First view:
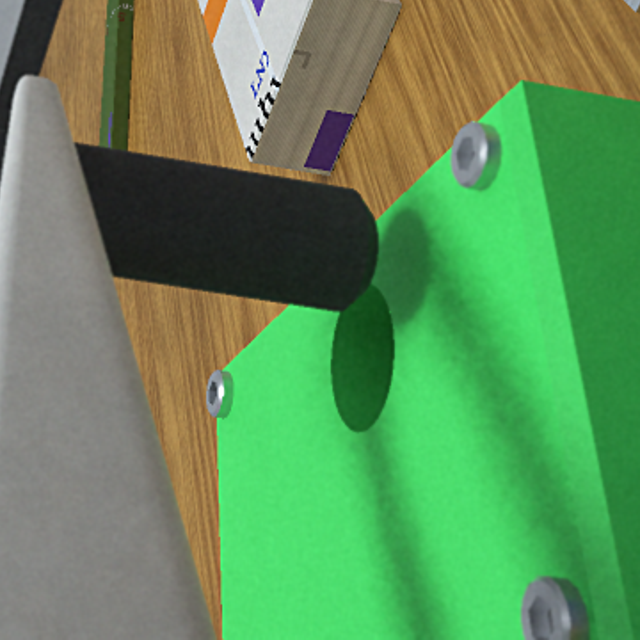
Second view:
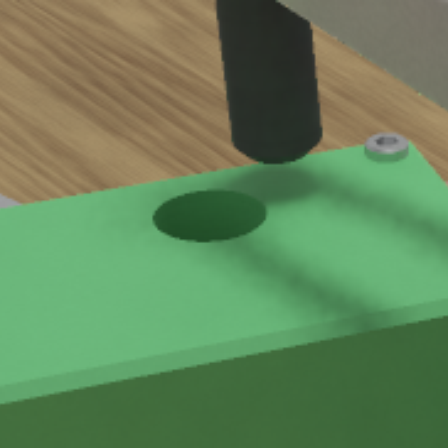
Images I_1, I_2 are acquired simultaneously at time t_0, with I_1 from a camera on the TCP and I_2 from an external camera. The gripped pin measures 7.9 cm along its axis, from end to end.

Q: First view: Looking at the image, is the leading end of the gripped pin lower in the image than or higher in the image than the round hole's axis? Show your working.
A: Leading end at (360, 252), round hole at (361, 356)
Gap along the axis ≈ 4.9 mm
Pushed straight in, it lands at (405, 259)
Its miss has a component of 102.7 px toward the top of the picture
Scale that way ≈ 9.76 px/mm
Offset = 102.7 / 9.76 = 10.5 mm
=> Higher
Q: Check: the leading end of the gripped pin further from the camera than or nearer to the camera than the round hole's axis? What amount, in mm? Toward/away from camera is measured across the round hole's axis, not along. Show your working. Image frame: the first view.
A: The first view: leading end at (360, 252), round hole at (361, 356)
The second view: leading end at (278, 150), round hole at (209, 215)
Let g be the gap along the axis, d the offset away from the first view's camera, and s the offset downward in the first view
s ≈ -10.5 mm
In the first view it looks 0.8 mm out along the axis: 0.91 g + 0.42 d + 0.02 s = 0.8
In the second view it looks 10.2 mm across the axis (right is positive): -0.98 d - 0.19 s = 10.2
Solving: g = 5.0 mm, d = -8.4 mm
=> 8.4 mm nearer
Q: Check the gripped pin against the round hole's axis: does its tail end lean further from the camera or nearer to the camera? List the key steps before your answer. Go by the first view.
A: If it were straight, the gripped pin would be seen about 66° from end-on
It's seen about 68° from end-on
Its tail end leans 68 - 66 = 2° further from the camera, so its leading end points nearer to the camera
=> Further
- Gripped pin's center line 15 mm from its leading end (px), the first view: (218, 229)
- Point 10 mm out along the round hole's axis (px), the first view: (272, 343)
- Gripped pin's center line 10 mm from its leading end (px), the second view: (271, 83)
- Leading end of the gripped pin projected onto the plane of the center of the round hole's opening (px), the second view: (281, 182)
